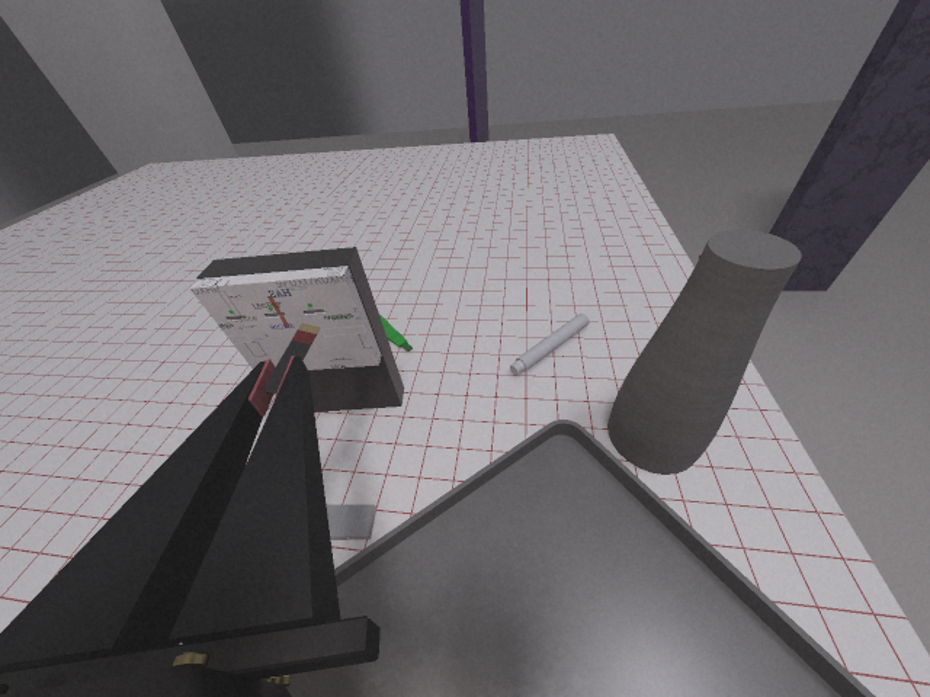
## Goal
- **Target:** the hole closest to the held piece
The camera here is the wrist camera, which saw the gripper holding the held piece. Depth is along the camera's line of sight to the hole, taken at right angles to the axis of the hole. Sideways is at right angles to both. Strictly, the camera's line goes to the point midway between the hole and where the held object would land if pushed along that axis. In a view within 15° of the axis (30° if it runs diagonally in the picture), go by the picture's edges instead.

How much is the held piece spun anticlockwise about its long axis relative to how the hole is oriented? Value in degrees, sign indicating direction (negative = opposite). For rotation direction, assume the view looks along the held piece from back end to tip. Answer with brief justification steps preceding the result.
Across its tip, its midline runs from (301, 323) to (320, 327)
Matched to the hole, that would run from (302, 325) to (319, 325)
So it's rolled about 19° clockwise
=> -19
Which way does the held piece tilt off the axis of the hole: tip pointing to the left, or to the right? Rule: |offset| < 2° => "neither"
Right
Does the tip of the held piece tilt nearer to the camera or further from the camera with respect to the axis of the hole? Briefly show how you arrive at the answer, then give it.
If it were straight, the held piece would be seen about 46° from end-on
It's seen about 55° from end-on
Its back end leans 55 - 46 = 9° further from the camera, so its tip points nearer to the camera
=> Nearer
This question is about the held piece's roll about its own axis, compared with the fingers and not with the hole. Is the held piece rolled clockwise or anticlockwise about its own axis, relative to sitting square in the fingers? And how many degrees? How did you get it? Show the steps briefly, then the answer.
Across its tip, its midline runs from (301, 323) to (320, 327)
Square in the fingers, that would run from (302, 325) to (319, 325)
So it's rolled about 18° clockwise
=> Clockwise, 18°
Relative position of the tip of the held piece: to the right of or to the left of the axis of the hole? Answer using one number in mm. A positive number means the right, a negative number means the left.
1.4
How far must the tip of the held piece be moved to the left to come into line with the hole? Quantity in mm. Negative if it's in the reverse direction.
1.4
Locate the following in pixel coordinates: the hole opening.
(313, 312)
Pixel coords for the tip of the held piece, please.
(311, 325)
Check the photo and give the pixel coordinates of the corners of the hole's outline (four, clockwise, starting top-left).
(302, 311), (322, 309), (324, 312), (304, 314)
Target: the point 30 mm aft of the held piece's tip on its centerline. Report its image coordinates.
(278, 382)
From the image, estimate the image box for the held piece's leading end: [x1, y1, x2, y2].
[301, 322, 320, 328]
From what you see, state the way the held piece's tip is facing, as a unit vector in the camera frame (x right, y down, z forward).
[0.13, -0.76, 0.63]
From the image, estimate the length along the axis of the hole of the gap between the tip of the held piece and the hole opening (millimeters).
9.6 mm
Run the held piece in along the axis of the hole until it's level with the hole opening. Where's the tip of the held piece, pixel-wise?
(317, 311)
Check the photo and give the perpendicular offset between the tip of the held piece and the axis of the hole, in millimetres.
1.8 mm
